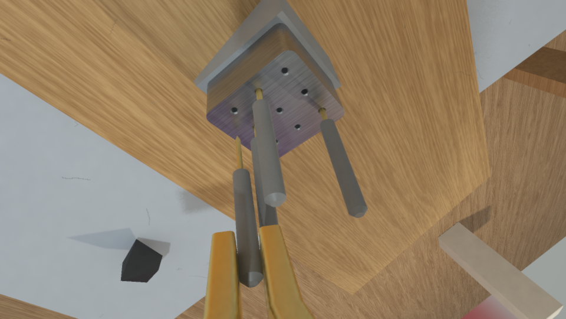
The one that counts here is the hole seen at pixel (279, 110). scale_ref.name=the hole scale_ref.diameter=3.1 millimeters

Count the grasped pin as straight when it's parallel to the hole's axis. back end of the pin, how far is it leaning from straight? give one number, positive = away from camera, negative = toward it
-10°
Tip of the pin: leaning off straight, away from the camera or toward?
Away
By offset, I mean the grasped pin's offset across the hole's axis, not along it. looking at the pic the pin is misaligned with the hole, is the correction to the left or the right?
to the right
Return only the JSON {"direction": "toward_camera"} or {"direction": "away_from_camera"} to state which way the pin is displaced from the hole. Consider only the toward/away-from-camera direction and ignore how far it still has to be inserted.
{"direction": "away_from_camera"}
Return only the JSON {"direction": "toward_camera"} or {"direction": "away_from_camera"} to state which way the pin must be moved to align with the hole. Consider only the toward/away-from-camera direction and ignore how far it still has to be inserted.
{"direction": "toward_camera"}
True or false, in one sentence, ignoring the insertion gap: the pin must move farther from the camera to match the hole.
False, it must not move farther from the camera.
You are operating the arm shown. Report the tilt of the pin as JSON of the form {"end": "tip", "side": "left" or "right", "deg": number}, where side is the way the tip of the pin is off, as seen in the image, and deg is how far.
{"end": "tip", "side": "left", "deg": 2}
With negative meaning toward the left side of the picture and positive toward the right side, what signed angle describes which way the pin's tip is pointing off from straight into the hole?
-2°
